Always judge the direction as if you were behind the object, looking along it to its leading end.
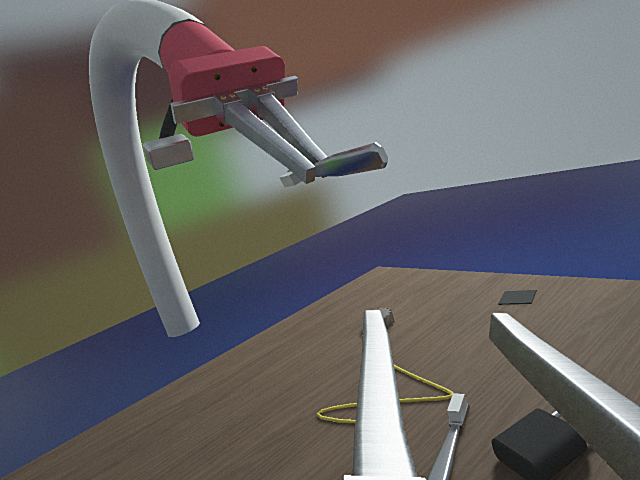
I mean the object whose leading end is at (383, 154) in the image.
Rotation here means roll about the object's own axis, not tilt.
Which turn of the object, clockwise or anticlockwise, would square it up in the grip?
anticlockwise

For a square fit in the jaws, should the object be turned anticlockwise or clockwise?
anticlockwise

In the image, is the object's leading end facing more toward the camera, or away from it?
toward
